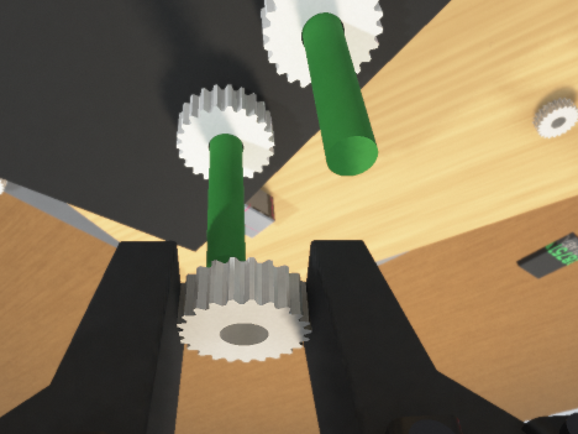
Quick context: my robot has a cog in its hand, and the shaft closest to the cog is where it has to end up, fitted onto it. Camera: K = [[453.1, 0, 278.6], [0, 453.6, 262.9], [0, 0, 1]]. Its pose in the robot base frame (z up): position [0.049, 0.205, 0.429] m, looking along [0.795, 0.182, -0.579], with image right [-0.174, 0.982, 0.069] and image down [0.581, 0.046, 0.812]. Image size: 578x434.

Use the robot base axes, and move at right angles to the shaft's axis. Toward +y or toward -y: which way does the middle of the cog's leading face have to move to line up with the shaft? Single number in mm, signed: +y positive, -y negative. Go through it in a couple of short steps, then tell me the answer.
Move to the right ≈ -3.1 mm, along [-0.11, 0.99, 0.00]
Move further from the camera ≈ 1.9 mm, along [0.99, 0.11, 0.00]
y: -3.1 × 0.99 + 1.9 × 0.11 = -2.9 mm
Final answer: -2.9

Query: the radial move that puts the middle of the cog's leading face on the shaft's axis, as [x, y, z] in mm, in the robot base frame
[2.2, -2.9, 0.0]

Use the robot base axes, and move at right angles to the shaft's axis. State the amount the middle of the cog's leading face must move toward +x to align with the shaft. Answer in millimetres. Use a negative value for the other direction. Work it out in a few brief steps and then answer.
Move to the right ≈ -3.1 mm, along [-0.11, 0.99, 0.00]
Move further from the camera ≈ 1.9 mm, along [0.99, 0.11, 0.00]
x: -3.1 × -0.11 + 1.9 × 0.99 = 2.2 mm
Final answer: 2.2

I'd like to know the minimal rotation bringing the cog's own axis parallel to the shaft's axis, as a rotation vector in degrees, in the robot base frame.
[-2, 0, 0]

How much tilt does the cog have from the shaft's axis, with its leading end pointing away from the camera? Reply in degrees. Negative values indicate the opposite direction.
0

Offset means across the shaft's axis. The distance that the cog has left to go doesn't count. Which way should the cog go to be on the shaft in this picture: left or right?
left

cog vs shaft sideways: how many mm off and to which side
3.1 mm, right

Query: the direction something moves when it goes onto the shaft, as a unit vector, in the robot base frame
[0.00, 0.00, -1.00]

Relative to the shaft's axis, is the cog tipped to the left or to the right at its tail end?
left

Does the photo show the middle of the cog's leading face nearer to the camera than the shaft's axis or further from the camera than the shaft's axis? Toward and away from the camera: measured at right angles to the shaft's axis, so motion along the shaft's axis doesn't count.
nearer

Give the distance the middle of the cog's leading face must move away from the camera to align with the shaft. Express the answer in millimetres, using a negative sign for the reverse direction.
1.9

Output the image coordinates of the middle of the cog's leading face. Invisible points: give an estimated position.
(244, 294)

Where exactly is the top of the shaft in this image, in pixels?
(226, 267)

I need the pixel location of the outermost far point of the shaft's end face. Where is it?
(226, 278)

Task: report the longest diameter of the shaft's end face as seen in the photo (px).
40

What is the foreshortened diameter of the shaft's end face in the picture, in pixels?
23

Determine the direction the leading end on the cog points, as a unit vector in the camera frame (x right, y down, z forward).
[-0.03, -0.81, 0.58]

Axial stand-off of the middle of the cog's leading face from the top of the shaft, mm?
7.0 mm

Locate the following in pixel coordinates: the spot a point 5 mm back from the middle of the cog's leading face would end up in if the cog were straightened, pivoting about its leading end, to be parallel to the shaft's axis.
(245, 321)

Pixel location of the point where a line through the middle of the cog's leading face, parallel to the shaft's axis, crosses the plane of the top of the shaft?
(243, 260)
